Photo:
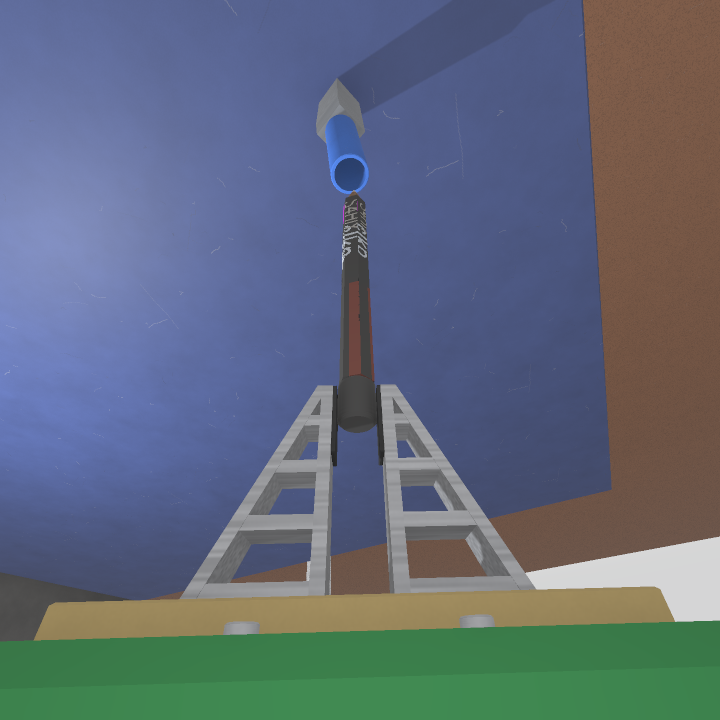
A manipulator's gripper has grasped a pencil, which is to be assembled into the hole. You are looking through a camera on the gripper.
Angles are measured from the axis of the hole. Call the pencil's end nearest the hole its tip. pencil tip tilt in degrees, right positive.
5
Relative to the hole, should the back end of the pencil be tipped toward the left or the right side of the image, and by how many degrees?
Toward the right side, 5 degrees
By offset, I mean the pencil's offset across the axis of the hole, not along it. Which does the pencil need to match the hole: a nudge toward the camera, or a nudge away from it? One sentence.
It needs a nudge toward the camera.
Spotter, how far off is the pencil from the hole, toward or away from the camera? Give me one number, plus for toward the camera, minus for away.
-3.4 mm
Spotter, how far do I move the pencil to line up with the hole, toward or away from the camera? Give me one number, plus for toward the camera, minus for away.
+3.4 mm
